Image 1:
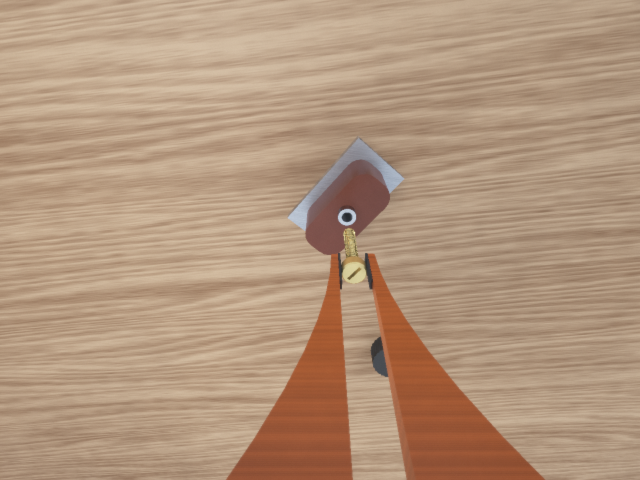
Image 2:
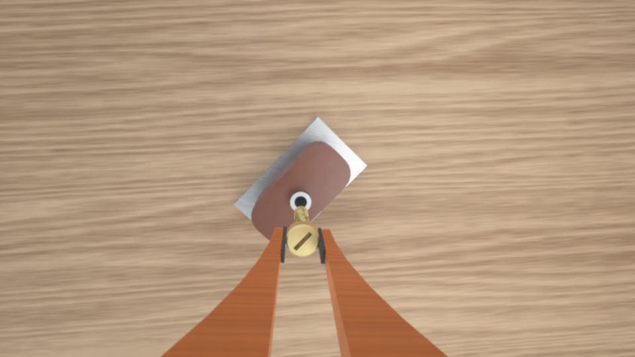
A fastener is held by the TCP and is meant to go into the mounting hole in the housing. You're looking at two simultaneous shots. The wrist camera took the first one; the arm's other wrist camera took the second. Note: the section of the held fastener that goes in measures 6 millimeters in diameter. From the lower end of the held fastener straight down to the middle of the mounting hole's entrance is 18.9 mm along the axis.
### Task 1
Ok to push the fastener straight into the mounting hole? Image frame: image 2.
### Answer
Yes. It's lined up and straight, so push it straight in.

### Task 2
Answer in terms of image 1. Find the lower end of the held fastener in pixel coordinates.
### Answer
(349, 232)

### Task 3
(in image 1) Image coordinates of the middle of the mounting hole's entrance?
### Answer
(347, 217)

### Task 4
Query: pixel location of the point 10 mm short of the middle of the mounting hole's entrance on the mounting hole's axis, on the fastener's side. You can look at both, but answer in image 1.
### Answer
(348, 225)

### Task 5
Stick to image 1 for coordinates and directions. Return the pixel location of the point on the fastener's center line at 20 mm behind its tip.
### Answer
(351, 252)

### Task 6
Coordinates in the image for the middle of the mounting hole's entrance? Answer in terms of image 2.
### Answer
(300, 202)

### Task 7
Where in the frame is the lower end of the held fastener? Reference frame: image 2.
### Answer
(301, 212)

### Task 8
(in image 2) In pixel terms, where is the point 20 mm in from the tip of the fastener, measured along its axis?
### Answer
(301, 225)

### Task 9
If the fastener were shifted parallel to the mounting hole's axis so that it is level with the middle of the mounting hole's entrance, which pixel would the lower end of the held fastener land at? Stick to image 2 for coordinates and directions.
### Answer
(300, 202)

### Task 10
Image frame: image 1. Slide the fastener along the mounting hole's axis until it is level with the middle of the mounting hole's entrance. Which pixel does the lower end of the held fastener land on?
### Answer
(347, 217)
